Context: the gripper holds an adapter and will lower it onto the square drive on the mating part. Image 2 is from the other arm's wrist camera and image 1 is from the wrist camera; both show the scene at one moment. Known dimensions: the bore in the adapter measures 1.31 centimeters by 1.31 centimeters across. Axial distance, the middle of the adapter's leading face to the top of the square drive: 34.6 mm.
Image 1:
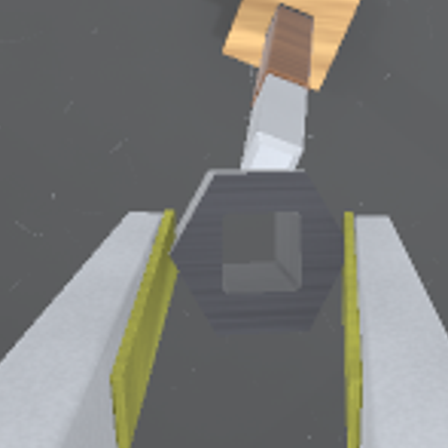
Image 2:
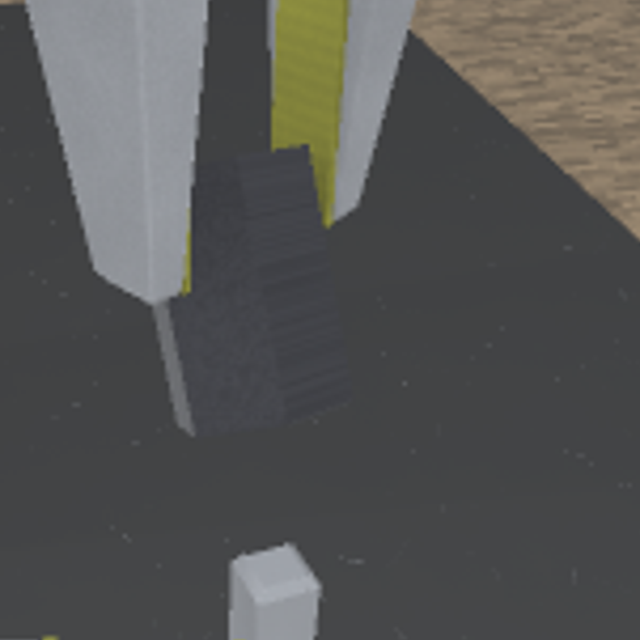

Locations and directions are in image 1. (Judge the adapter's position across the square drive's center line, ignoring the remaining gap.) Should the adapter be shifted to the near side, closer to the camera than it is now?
No

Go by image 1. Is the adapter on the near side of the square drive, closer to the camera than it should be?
Yes

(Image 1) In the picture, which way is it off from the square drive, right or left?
left

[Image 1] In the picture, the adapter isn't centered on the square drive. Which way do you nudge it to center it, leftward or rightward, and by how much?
Rightward, 3.4 mm

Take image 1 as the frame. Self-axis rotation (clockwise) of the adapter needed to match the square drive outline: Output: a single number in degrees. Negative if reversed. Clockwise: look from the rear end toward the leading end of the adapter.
22.2

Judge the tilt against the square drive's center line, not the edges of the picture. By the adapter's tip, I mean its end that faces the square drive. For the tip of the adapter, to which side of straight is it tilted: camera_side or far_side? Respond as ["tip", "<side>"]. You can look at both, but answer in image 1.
["tip", "far_side"]

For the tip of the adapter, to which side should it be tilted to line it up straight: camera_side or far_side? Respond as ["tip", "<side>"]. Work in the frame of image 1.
["tip", "camera_side"]
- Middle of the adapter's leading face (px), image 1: (245,232)
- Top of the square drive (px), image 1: (270,164)
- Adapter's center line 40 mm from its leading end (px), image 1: (261,252)
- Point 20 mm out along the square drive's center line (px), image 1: (264,206)
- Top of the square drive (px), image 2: (276,565)
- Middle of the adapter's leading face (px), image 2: (264,414)
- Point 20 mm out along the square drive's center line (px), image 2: (282,481)
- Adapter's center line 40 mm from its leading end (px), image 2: (216,167)
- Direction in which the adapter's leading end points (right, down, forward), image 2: [0.20, 0.96, 0.21]
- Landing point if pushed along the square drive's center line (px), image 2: (254,566)
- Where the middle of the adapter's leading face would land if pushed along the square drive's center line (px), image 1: (258,154)

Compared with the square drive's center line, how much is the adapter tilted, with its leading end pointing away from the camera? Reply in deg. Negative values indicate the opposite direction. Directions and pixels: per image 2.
-26.6
